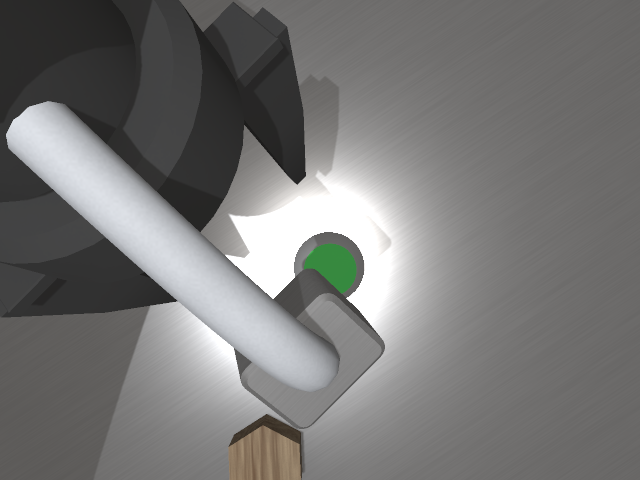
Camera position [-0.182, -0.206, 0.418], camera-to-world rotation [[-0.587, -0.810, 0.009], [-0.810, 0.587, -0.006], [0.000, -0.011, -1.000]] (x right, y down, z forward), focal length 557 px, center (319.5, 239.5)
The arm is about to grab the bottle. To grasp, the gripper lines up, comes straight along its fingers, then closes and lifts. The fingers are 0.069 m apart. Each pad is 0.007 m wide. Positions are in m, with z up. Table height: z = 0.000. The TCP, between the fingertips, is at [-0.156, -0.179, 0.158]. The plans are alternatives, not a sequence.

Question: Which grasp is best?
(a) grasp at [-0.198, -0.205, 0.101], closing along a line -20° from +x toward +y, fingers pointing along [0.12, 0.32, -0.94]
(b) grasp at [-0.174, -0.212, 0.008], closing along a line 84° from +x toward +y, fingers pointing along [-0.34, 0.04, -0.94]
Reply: (a)
